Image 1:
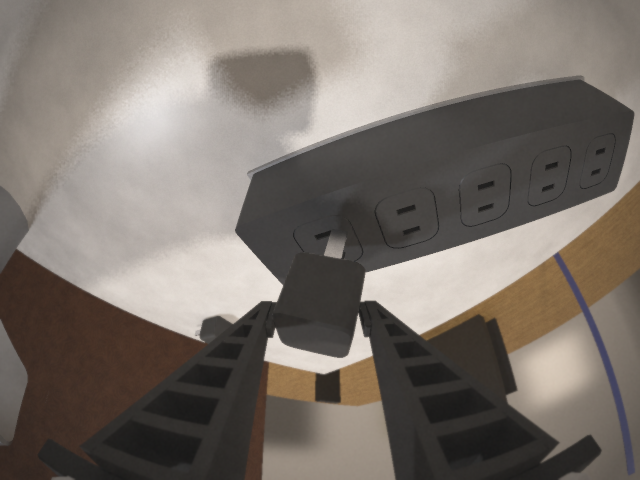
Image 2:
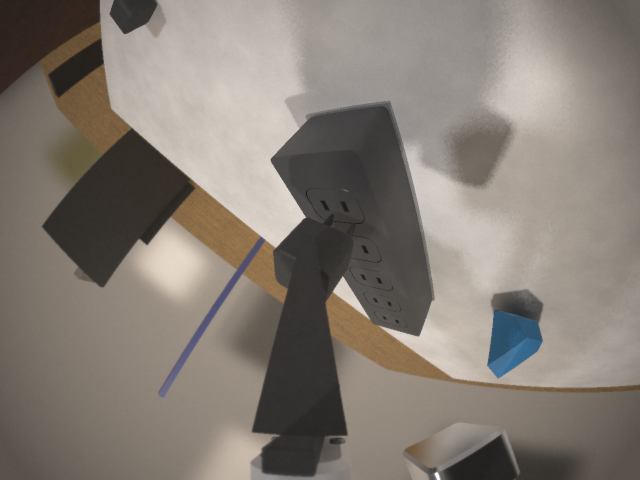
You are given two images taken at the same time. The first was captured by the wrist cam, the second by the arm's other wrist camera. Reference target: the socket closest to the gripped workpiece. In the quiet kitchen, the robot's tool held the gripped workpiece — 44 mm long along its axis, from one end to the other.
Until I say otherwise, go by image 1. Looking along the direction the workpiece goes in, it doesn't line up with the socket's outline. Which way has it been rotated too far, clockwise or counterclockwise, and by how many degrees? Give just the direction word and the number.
clockwise 23

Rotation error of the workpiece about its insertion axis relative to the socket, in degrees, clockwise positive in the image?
+23

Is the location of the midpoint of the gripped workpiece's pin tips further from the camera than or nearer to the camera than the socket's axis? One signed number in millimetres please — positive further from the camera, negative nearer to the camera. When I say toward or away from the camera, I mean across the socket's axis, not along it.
-7

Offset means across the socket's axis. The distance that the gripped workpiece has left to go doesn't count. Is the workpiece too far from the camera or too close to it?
Too close to the camera, by 7 mm.
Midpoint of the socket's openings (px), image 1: [329, 244]
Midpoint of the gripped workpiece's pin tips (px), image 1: [339, 241]
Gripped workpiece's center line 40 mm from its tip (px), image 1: [314, 330]
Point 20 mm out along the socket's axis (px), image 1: [330, 281]
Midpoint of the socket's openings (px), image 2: [334, 206]
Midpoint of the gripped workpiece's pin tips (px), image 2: [343, 222]
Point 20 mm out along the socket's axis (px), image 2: [317, 234]
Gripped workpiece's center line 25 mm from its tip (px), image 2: [319, 252]
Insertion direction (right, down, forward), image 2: [0.46, -0.76, 0.45]
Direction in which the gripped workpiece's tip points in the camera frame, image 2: [0.49, -0.60, 0.64]
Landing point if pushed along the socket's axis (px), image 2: [347, 215]
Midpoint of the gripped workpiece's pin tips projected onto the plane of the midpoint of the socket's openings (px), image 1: [338, 232]
